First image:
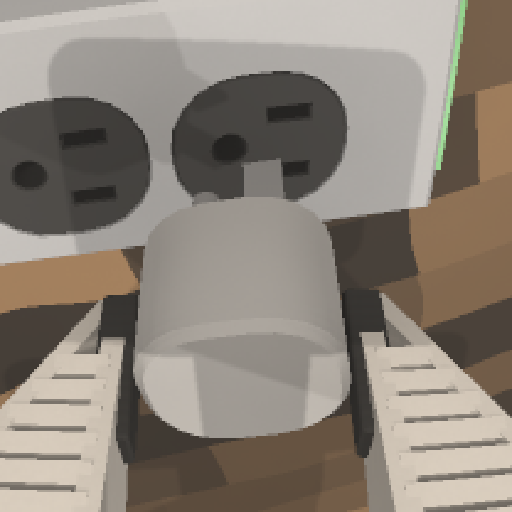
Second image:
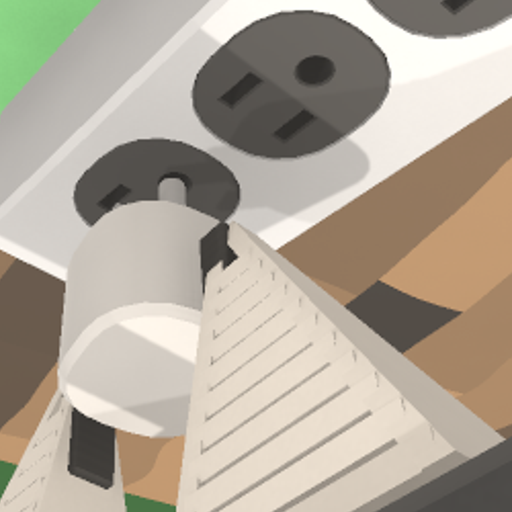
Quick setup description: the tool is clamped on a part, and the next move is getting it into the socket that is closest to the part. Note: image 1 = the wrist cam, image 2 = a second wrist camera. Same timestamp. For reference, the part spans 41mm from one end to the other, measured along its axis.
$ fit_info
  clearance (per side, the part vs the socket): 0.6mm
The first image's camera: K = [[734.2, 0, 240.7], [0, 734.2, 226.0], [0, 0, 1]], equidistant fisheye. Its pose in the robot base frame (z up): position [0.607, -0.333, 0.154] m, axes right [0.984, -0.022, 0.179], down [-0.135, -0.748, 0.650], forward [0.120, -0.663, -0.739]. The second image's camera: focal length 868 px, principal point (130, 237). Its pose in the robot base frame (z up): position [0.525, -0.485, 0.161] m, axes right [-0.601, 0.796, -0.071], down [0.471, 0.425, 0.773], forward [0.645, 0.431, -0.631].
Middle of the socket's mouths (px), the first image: (261, 145)
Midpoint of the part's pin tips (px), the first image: (238, 195)
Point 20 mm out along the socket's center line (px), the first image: (286, 215)
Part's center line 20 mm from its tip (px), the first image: (241, 280)
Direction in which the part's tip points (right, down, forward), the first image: [-0.02, -0.70, 0.72]
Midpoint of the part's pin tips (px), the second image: (155, 208)
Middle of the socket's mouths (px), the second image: (156, 199)
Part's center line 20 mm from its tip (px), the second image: (157, 284)
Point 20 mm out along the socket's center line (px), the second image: (150, 280)
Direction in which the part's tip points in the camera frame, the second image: [0.01, -0.67, 0.75]
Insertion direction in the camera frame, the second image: [0.07, -0.77, 0.63]
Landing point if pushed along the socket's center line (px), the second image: (158, 175)
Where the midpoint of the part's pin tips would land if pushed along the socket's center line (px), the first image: (230, 167)
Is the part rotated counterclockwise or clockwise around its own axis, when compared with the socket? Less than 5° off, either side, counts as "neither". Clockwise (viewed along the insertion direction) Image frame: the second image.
Counterclockwise
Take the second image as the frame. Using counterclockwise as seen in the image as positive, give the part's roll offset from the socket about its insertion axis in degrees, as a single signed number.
9
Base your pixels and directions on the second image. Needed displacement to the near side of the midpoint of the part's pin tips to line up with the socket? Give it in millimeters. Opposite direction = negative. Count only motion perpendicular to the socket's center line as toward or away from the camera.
-7.0
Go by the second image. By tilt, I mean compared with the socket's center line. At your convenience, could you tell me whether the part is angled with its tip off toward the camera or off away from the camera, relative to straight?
Away
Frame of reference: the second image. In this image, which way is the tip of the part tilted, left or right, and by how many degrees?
Left, 3 degrees
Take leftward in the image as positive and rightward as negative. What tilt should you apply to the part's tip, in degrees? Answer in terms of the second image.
-3°
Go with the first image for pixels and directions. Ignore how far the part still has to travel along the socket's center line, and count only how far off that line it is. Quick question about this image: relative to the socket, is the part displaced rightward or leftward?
It's displaced leftward.
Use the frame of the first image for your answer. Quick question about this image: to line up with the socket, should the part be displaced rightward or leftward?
It should be displaced rightward.
